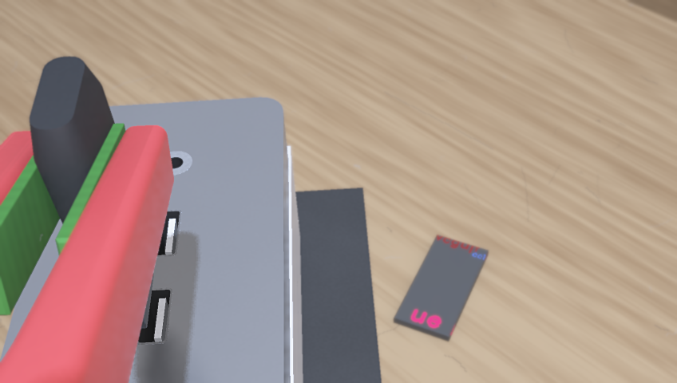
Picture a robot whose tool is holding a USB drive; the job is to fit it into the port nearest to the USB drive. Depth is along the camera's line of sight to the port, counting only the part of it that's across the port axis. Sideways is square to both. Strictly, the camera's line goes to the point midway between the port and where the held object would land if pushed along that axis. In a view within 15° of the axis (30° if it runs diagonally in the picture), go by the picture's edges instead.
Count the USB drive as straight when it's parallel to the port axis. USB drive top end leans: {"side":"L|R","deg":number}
{"side":"L","deg":1.9}
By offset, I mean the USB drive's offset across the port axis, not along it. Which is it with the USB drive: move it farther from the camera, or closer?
Move it farther from the camera, 2.6 mm.
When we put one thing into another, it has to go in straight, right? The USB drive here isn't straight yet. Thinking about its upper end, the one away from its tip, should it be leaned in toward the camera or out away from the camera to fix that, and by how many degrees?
Out away from the camera, 5.2 degrees.
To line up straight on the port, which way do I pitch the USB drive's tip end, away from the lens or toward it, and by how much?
Toward the lens, 5.2°
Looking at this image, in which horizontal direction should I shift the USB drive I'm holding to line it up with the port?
To the right.
